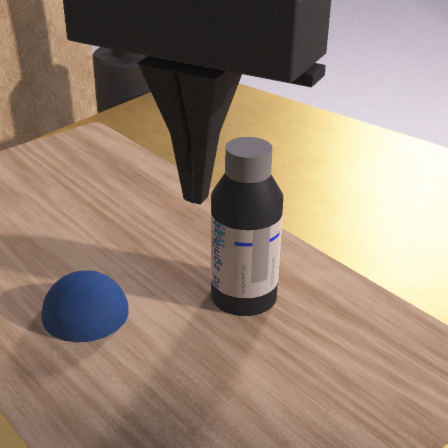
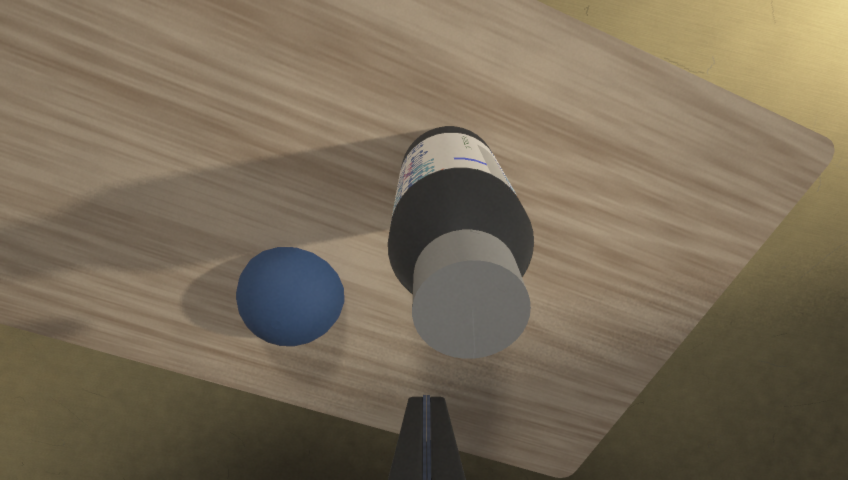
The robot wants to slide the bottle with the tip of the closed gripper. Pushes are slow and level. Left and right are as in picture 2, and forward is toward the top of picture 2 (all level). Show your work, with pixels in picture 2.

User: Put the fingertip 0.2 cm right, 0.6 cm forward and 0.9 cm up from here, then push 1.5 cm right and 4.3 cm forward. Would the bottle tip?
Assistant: Center of mass: [454, 212]
Path: [435, 415] to [499, 288]
The push is 10.5 cm up, and the edge of the base is 2.2 cm past the center of mass.
Tipping takes table friction over about 0.2, and most tables have more.
Answer: Yes.
